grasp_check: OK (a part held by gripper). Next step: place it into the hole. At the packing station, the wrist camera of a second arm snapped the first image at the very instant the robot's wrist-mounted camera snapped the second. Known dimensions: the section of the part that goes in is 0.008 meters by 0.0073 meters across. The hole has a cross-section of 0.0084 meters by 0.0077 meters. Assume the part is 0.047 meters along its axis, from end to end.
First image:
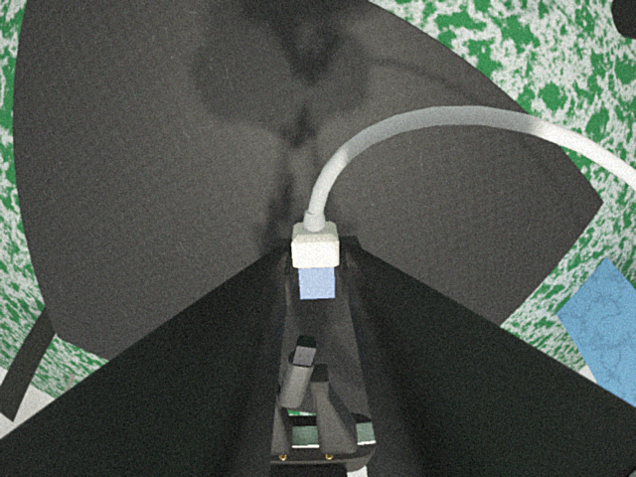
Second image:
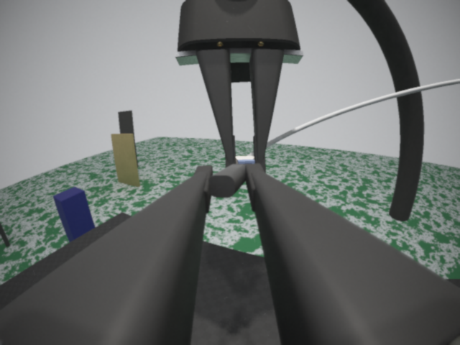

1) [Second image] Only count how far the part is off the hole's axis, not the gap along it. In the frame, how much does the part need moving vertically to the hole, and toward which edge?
3 mm, toward the bottom edge
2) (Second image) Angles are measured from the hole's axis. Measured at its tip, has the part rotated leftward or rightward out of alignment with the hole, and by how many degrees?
Rightward, 14°
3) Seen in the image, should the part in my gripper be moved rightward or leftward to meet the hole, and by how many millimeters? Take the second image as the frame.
Rightward, 5 mm
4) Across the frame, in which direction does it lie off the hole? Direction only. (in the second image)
left
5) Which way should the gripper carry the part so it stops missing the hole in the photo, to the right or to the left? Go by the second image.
It should carry it to the right.
